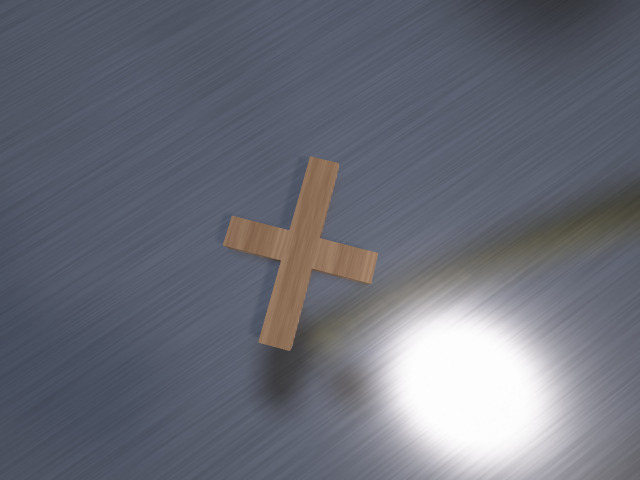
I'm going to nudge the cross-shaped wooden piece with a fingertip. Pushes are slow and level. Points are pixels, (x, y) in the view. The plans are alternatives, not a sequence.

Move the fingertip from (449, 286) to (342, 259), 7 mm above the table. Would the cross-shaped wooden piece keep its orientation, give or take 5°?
Yes

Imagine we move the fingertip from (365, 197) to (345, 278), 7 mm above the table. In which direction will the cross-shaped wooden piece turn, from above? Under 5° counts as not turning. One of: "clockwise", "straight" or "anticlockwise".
clockwise

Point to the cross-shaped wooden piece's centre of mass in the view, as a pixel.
(301, 250)

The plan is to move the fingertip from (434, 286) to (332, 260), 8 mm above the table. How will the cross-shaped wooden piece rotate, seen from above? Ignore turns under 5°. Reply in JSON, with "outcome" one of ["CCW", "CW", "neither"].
{"outcome": "neither"}

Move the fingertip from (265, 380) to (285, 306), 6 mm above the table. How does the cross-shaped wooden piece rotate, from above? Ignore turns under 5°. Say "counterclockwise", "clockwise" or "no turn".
no turn

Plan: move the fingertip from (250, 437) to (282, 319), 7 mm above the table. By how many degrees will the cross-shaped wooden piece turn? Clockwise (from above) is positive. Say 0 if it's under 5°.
0

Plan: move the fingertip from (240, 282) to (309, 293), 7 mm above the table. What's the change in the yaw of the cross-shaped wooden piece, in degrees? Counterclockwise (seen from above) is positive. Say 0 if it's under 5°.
22

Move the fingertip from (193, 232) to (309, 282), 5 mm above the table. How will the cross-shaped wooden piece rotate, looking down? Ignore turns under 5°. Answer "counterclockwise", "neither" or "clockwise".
counterclockwise

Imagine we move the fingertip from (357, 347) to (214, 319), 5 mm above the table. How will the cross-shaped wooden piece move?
It slides, and turns clockwise by about 40° (seen from above).

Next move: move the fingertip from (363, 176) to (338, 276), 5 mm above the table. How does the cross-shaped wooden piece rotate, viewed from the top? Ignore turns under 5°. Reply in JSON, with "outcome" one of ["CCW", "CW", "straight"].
{"outcome": "CW"}

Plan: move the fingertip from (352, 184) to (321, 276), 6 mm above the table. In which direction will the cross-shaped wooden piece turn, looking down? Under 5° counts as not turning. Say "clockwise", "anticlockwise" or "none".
clockwise

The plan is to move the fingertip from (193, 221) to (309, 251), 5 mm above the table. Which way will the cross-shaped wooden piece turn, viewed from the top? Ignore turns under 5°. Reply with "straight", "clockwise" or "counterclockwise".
straight

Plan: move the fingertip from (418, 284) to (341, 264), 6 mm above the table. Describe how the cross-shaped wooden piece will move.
It slides along with almost no turn.
